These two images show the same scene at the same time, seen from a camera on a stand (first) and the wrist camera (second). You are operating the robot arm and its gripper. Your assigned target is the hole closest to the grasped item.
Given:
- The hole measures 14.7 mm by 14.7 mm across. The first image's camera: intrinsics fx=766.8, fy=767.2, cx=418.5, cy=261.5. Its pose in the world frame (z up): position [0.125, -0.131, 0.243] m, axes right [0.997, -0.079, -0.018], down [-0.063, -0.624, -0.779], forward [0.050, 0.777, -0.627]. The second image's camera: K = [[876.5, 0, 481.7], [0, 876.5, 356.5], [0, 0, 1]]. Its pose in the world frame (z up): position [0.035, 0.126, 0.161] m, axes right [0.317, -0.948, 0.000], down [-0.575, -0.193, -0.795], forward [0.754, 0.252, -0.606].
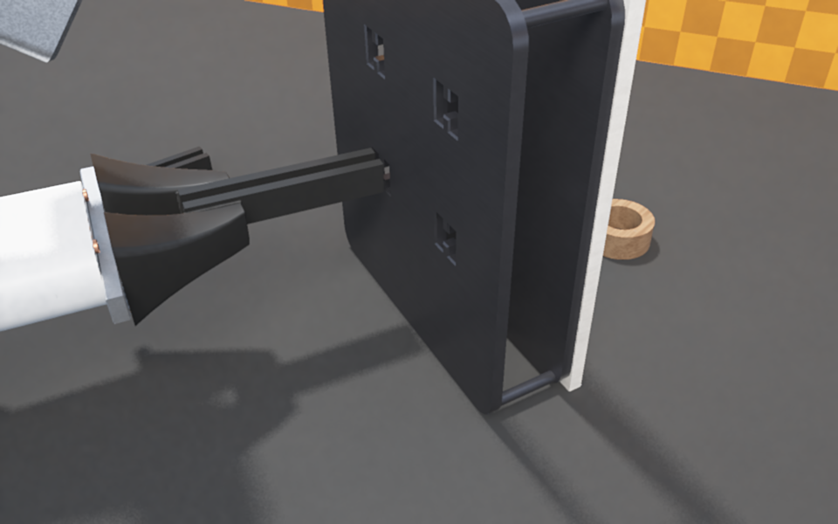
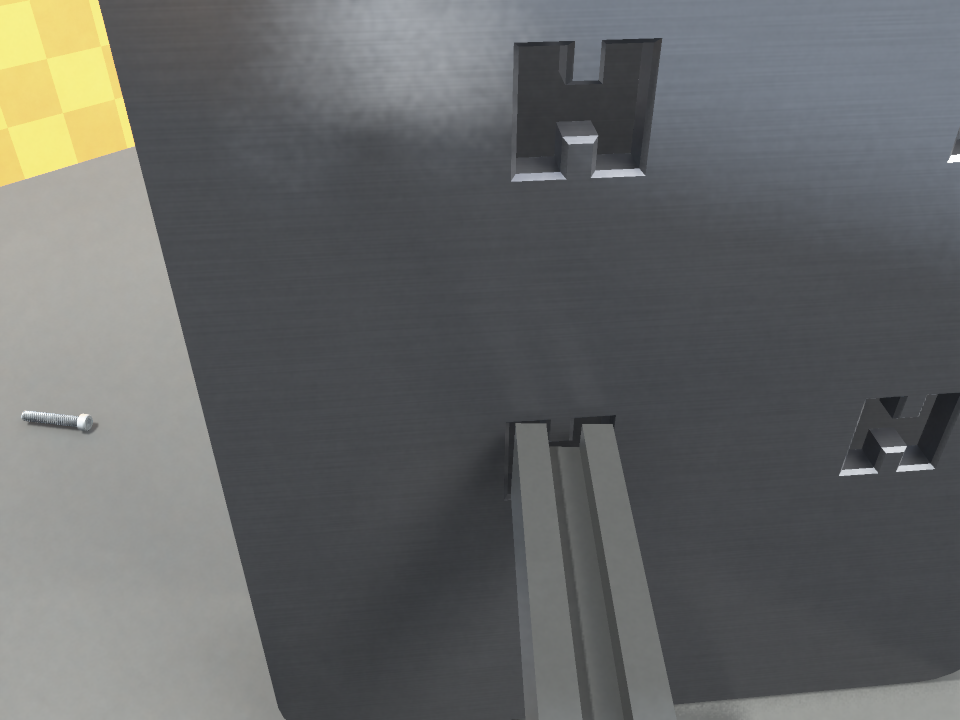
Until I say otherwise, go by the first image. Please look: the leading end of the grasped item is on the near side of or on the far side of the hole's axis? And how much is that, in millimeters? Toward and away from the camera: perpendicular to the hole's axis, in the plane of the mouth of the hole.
0.8 mm to the near side
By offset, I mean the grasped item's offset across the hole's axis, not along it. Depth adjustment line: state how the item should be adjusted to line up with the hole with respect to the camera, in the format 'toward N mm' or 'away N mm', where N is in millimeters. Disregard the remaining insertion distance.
away 0.8 mm
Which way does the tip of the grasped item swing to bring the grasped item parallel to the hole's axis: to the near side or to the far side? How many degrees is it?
3 degrees to the far side
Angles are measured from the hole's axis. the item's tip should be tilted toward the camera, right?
no
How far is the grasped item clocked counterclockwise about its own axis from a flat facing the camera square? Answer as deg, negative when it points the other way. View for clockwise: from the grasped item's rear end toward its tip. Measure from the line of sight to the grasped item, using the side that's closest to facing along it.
-35
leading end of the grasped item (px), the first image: (377, 169)
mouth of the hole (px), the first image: (381, 171)
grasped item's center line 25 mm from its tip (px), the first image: (320, 182)
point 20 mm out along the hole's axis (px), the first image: (337, 185)
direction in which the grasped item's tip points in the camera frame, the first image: [0.91, -0.25, 0.32]
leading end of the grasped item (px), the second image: (560, 459)
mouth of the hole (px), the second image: (558, 459)
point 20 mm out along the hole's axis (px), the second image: (583, 566)
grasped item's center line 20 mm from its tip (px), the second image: (574, 566)
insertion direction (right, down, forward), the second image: [-0.10, -0.60, 0.79]
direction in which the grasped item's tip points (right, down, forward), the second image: [-0.02, -0.59, 0.81]
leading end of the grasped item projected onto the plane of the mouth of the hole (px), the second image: (558, 451)
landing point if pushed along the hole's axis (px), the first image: (381, 168)
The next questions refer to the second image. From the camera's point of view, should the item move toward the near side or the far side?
Toward the far side.
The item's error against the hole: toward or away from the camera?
Toward
